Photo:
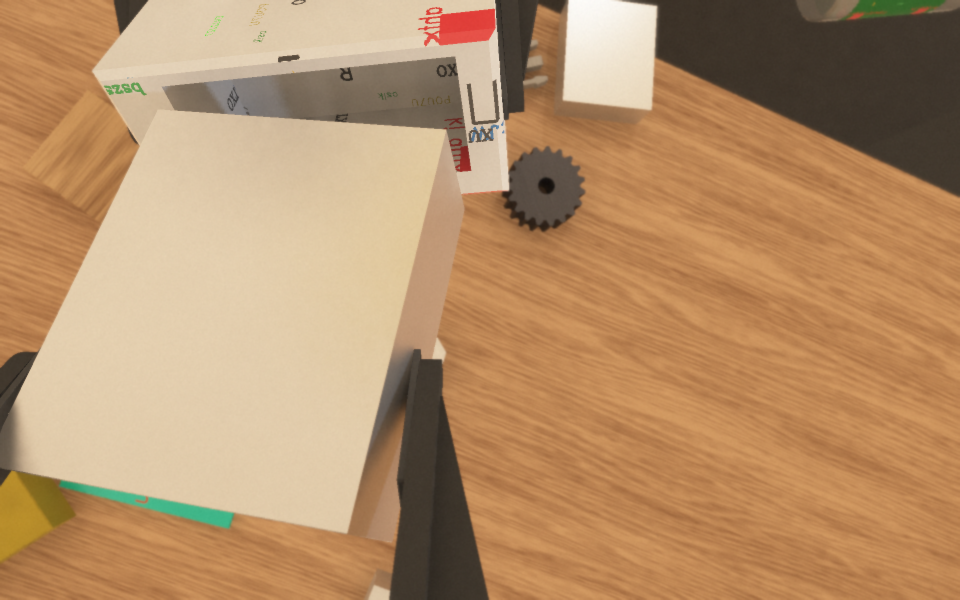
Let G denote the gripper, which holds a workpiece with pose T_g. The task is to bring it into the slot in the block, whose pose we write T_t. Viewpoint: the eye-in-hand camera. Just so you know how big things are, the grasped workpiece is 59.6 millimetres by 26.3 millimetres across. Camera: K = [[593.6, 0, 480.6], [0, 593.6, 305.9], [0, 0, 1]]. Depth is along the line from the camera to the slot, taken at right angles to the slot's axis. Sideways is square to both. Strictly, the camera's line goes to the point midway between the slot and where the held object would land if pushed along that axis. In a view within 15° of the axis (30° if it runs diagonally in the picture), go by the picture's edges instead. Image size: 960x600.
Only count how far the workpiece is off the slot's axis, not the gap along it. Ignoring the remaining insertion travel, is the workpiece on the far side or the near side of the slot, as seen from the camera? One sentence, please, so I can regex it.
It is on the far side.
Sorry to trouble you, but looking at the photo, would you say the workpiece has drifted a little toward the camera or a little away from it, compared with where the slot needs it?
away
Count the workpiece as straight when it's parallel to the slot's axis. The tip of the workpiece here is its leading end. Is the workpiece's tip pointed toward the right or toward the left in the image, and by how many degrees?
Toward the right, 2.9°
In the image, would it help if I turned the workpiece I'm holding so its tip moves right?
No
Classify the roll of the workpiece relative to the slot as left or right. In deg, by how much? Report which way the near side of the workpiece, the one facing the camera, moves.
Right, 1.2 degrees
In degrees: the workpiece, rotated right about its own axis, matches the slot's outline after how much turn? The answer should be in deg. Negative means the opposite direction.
-1.2
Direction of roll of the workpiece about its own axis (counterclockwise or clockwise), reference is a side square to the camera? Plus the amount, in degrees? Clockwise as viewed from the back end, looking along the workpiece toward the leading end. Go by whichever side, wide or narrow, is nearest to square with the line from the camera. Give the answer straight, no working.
Counterclockwise, 30.3 degrees
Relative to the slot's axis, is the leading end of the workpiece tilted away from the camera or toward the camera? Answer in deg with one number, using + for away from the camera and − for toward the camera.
-19.6
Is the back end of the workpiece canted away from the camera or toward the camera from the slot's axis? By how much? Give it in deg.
Away, 19.6 degrees
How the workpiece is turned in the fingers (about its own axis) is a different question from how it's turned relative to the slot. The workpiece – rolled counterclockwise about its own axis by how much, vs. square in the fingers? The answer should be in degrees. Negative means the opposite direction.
6.7
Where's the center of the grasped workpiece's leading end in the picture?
x=320, y=161
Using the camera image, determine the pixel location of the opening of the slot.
x=326, y=131
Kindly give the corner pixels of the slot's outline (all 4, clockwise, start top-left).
x=161, y=86, x=455, y=56, x=471, y=170, x=220, y=193
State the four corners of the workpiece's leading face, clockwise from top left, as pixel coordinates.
x=158, y=108, x=446, y=129, x=464, y=208, x=223, y=186
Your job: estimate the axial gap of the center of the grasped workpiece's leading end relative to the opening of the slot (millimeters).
9.7 mm
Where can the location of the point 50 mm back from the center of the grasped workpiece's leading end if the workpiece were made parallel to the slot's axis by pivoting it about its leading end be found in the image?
x=267, y=354
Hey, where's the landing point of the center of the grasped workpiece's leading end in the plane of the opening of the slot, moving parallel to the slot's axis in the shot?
x=327, y=134
